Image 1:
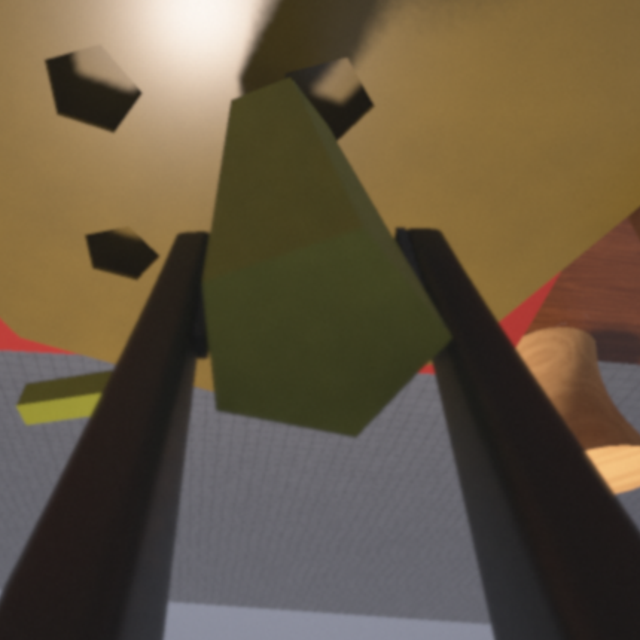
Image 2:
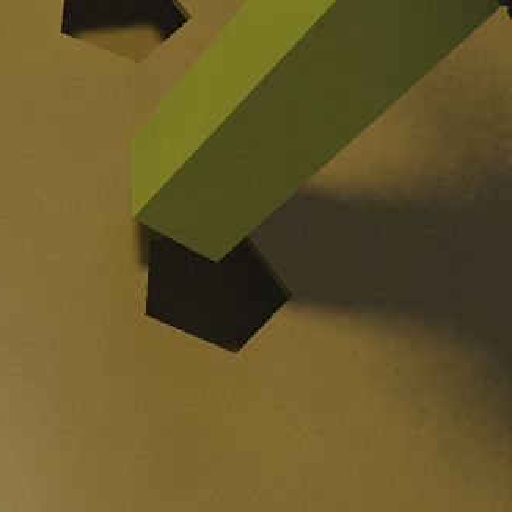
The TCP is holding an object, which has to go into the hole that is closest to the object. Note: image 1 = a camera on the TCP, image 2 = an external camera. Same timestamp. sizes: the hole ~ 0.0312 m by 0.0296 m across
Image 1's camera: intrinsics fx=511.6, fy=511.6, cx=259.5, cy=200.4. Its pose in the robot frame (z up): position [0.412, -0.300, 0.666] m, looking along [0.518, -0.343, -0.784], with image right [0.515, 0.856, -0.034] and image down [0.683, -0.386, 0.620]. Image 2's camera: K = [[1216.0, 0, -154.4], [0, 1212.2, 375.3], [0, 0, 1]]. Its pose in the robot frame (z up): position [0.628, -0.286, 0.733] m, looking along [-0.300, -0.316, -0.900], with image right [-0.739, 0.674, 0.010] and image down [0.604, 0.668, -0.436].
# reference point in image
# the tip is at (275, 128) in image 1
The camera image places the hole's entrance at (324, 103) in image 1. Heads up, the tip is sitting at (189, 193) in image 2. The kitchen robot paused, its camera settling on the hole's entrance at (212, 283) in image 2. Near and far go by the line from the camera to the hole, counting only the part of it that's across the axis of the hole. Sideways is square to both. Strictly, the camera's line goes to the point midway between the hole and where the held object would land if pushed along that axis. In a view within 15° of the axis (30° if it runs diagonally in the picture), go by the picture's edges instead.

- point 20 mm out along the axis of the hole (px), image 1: (328, 135)
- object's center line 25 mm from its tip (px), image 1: (280, 152)
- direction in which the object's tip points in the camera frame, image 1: [-0.02, -0.38, 0.92]
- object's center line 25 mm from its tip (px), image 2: (261, 119)
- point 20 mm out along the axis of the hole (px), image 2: (241, 231)
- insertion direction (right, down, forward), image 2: [-0.01, 0.44, 0.90]
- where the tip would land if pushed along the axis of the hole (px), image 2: (175, 223)
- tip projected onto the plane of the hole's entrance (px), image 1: (275, 110)
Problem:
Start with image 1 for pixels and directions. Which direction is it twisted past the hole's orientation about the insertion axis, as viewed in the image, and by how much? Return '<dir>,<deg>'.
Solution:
counterclockwise,5
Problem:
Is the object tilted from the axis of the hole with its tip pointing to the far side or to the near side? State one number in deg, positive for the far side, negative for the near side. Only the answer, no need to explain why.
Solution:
16
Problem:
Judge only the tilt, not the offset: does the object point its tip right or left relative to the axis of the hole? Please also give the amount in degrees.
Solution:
5° left
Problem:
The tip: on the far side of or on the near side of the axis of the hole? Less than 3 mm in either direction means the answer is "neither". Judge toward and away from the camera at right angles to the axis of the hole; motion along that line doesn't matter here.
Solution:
neither
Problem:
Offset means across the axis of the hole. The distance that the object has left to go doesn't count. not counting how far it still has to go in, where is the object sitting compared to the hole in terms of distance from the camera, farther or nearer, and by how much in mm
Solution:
farther, 1 mm
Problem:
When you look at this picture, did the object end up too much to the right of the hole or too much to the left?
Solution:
left
